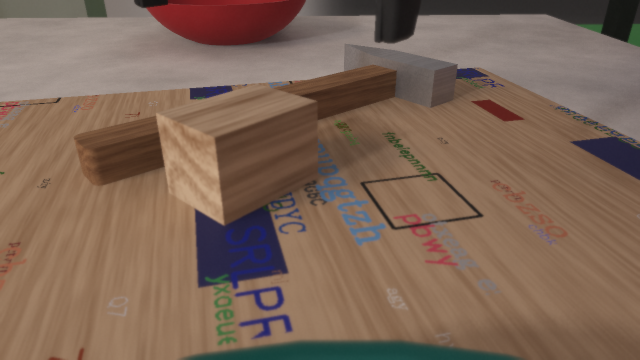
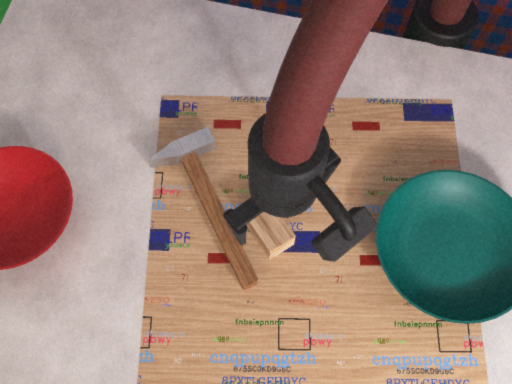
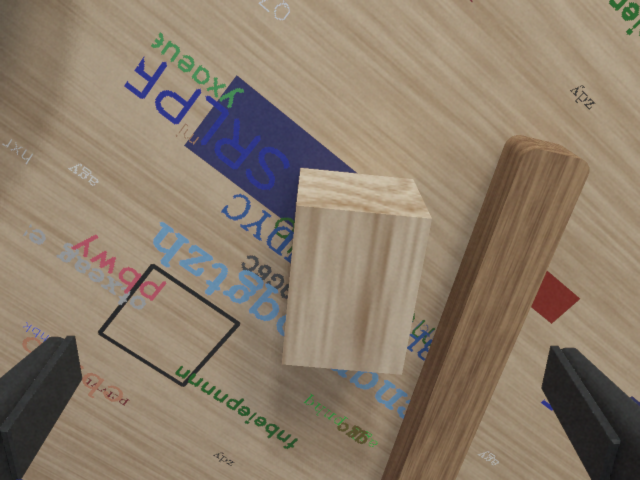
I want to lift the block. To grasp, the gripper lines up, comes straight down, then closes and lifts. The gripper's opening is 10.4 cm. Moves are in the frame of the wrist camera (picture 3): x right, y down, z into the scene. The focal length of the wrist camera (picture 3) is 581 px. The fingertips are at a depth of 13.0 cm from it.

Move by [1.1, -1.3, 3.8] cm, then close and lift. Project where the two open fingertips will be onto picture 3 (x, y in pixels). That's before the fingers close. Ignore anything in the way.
[170, 286] and [530, 294]

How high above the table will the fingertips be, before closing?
2.7 cm

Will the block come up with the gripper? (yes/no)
yes
